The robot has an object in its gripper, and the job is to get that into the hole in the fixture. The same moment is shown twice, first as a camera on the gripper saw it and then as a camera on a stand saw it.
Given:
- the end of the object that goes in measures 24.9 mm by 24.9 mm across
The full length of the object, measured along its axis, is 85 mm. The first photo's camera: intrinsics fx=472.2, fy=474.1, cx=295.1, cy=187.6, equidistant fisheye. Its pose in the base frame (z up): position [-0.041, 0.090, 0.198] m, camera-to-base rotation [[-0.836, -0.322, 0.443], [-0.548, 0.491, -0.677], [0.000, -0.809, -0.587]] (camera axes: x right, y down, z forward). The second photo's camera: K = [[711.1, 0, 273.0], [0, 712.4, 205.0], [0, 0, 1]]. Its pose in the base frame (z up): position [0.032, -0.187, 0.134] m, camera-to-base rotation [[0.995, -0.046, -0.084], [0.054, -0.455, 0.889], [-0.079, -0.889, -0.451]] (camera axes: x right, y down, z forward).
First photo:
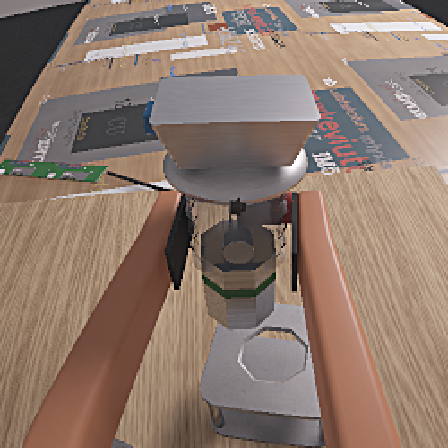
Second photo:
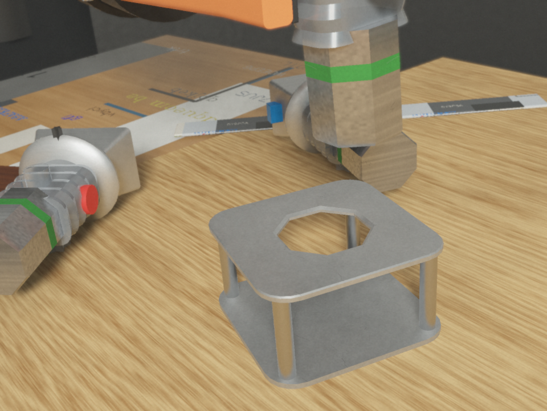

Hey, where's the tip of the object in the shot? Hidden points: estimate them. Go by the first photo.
(240,304)

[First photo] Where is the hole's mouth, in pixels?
(273,353)

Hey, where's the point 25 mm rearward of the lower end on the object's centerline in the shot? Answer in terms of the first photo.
(238,258)

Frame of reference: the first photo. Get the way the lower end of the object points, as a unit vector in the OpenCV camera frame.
[-0.05, 0.80, 0.59]

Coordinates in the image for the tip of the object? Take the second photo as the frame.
(358,129)

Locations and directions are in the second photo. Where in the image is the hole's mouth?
(323,228)

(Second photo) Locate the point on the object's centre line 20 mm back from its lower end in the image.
(352,61)

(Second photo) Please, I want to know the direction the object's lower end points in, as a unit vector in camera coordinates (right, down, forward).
[0.13, 0.88, 0.47]

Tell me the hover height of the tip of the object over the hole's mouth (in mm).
29.4

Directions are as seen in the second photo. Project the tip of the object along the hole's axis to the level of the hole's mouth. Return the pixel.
(360,220)

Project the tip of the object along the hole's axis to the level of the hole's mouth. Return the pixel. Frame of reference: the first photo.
(246,348)

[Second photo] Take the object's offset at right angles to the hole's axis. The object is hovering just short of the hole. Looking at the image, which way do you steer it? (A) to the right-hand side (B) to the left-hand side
B

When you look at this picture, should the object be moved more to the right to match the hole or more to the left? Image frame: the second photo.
left

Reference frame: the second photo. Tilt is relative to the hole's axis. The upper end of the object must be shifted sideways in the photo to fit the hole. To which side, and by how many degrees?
Right, 3°

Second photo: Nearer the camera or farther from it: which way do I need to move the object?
Nearer the camera.

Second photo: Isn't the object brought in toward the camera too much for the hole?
No

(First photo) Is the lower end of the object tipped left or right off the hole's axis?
left
